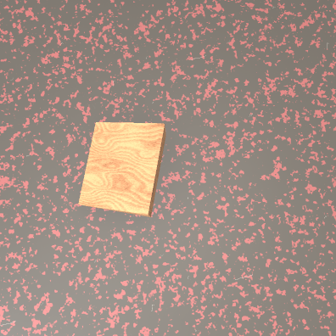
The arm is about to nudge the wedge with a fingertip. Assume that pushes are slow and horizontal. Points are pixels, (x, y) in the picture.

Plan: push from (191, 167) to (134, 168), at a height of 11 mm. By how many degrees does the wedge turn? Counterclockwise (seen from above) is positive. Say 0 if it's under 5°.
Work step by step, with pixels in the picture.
In the picture, it goes mostly left.
The center of mass is at (130, 168).
The push's line passes through the center of mass.
Pushing left, through the center of mass, slides it with almost no turn.
Answer: 0
